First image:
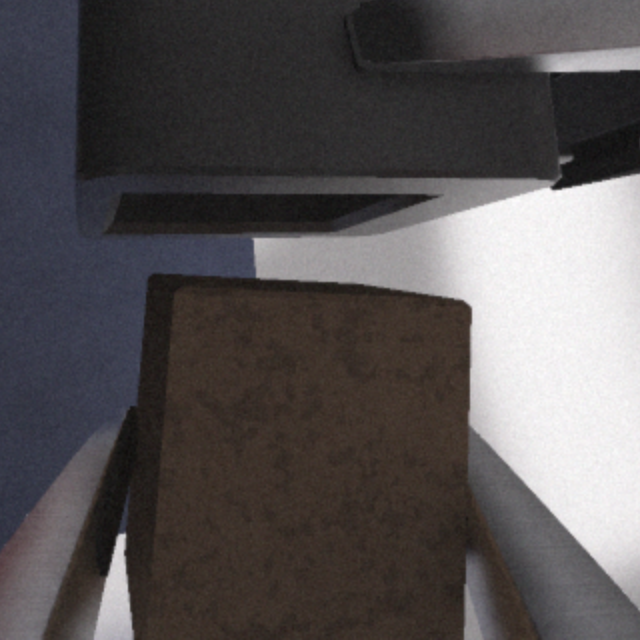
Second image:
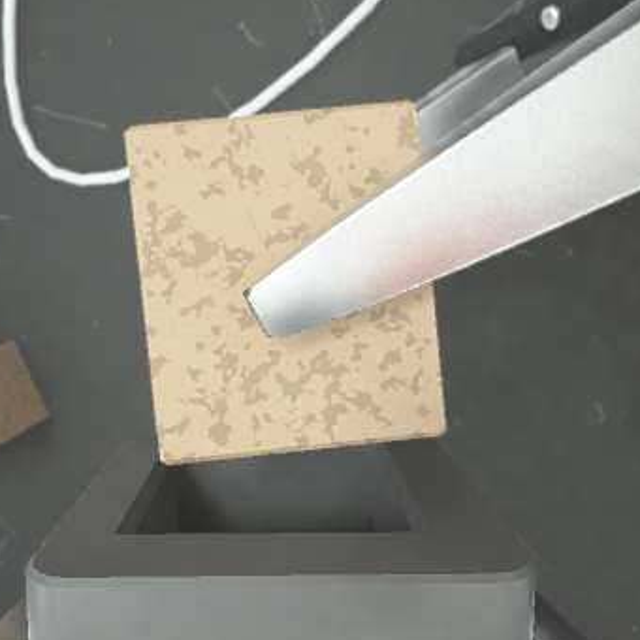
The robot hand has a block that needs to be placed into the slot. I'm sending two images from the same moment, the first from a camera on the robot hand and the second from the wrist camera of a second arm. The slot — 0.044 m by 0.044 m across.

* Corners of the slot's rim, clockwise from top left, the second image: (176, 442), (375, 441), (415, 526), (130, 528)
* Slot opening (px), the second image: (275, 477)
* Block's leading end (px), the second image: (300, 423)

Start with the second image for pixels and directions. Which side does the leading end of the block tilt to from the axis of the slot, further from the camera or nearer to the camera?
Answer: Nearer

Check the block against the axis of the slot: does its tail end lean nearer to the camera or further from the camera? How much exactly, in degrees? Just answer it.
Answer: Further, 4°
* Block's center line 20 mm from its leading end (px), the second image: (288, 312)
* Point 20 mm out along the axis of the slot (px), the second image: (275, 372)

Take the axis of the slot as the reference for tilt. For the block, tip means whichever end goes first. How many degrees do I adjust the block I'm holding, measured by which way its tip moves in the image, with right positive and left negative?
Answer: -6°

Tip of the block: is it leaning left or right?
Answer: Right.
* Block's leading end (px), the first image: (288, 284)
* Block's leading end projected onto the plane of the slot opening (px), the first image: (285, 213)

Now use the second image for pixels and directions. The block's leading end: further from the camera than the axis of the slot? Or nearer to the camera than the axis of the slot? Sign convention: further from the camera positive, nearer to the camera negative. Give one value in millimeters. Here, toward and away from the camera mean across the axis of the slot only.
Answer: -4.9
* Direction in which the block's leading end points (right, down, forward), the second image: [0.10, 0.99, 0.04]

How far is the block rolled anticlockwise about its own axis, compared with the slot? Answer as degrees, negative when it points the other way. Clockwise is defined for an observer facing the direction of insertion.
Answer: 0

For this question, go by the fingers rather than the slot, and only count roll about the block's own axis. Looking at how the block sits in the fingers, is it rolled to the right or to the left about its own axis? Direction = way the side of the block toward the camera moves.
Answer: Left
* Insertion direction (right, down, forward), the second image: [0.00, 0.99, 0.11]
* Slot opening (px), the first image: (250, 217)
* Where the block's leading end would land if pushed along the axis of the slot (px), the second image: (299, 486)
